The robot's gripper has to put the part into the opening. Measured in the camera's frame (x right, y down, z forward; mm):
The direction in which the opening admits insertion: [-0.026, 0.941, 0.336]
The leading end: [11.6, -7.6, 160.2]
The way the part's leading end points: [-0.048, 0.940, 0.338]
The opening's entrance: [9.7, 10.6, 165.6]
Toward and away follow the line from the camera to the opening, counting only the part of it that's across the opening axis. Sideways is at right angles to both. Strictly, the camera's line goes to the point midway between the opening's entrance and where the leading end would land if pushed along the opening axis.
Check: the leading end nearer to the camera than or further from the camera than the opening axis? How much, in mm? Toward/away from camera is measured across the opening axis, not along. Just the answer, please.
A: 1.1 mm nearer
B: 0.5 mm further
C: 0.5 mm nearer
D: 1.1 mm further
D
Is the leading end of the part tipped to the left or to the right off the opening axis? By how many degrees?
Left, 1.3°
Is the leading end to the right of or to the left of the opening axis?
Right
